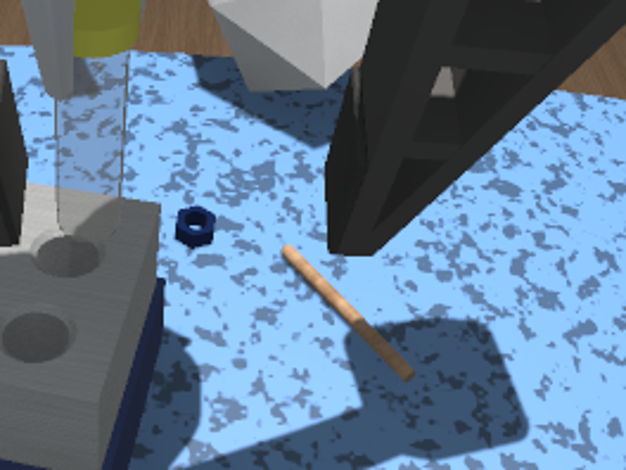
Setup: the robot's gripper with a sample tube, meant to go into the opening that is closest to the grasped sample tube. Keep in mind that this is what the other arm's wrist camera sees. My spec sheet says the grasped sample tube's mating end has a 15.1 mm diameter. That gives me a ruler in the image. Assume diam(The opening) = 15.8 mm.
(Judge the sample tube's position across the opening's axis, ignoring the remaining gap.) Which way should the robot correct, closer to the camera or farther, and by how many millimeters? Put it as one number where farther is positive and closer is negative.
+4.7 mm

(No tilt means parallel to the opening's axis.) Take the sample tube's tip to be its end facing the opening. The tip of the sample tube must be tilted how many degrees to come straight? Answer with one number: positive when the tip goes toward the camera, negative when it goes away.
+8°

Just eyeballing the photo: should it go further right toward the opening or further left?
It should go further left.

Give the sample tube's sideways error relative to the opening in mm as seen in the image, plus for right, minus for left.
+5.2 mm
